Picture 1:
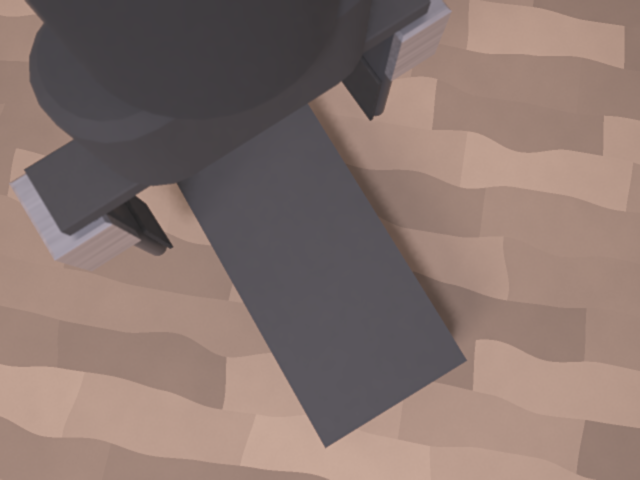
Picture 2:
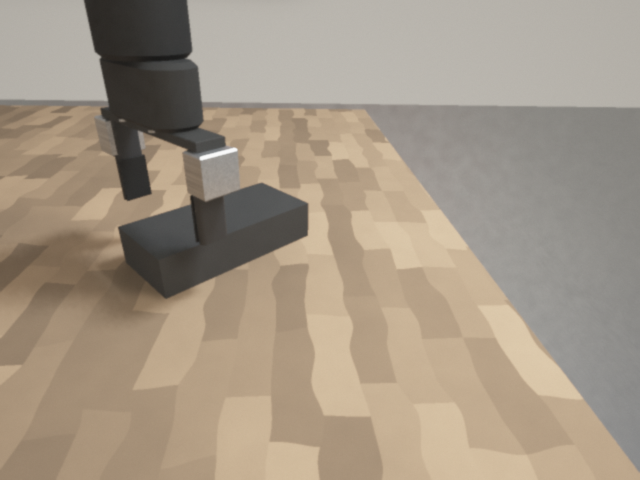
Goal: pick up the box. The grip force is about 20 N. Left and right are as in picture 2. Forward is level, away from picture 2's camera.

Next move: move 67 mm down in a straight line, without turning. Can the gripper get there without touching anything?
No.
